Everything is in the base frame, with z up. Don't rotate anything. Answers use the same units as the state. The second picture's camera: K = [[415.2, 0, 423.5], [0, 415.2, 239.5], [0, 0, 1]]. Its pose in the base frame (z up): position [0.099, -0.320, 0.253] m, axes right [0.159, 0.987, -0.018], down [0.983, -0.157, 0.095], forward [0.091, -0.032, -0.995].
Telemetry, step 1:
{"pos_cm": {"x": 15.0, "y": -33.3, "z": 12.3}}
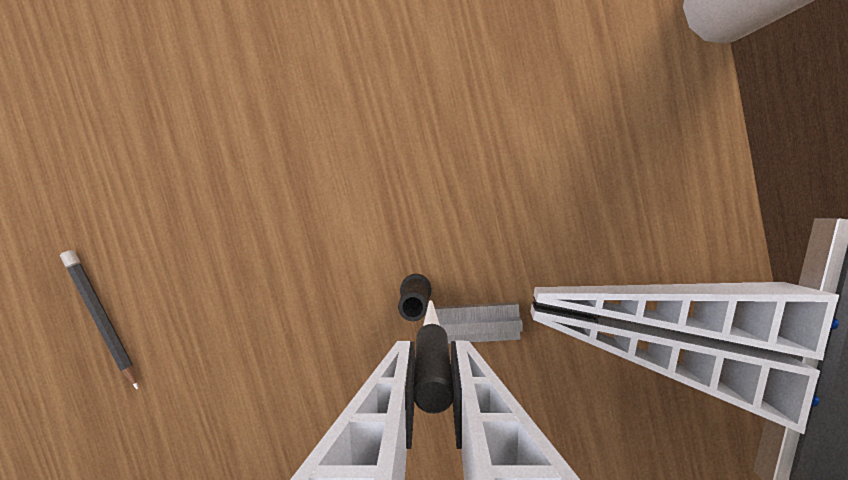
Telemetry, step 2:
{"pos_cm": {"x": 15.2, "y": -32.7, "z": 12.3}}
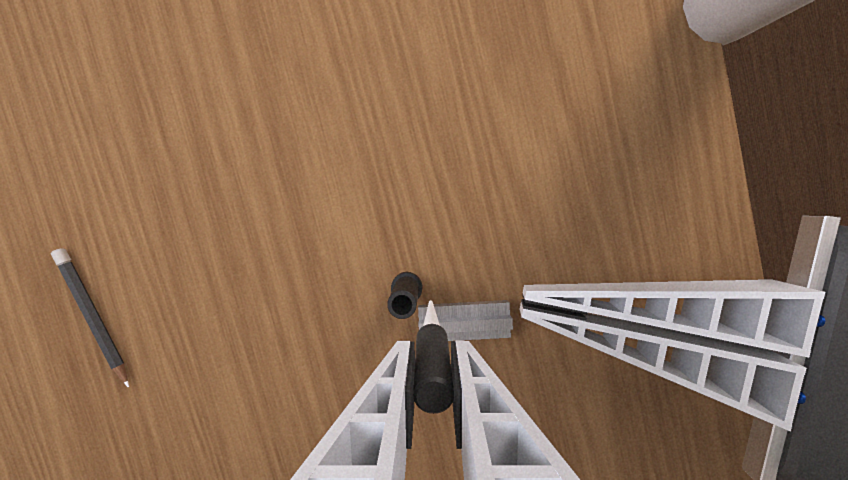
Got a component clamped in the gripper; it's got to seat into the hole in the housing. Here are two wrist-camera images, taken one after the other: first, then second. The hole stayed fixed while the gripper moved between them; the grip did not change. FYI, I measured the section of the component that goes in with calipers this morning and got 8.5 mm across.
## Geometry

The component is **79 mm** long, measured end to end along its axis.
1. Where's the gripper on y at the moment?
-32.7 cm
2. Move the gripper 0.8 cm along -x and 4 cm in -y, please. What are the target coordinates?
{"x": 14.4, "y": -36.7, "z": 12.3}
